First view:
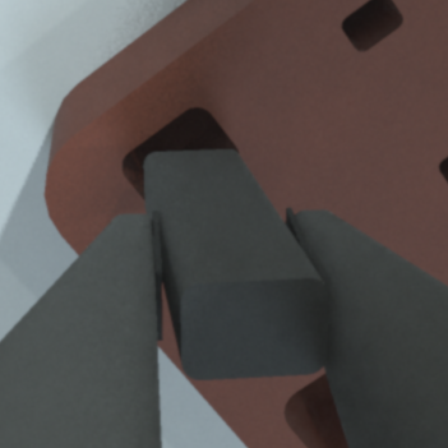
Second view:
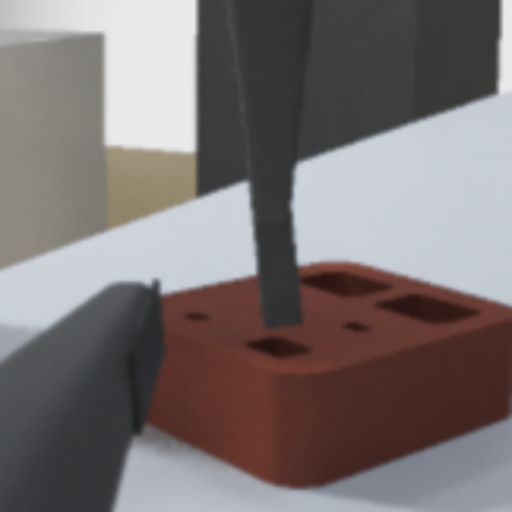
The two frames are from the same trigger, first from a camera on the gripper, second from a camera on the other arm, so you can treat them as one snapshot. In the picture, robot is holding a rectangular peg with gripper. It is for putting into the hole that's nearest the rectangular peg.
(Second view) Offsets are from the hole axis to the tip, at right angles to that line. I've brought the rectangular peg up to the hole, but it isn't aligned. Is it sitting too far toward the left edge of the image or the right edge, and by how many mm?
The right edge, 1.1 mm

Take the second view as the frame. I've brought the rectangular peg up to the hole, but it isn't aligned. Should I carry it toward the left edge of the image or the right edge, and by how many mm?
The left edge, 1.1 mm

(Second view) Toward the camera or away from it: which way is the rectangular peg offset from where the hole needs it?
Away

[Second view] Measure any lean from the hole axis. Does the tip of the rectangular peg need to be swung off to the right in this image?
No.

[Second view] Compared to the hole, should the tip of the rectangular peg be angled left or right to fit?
Left.
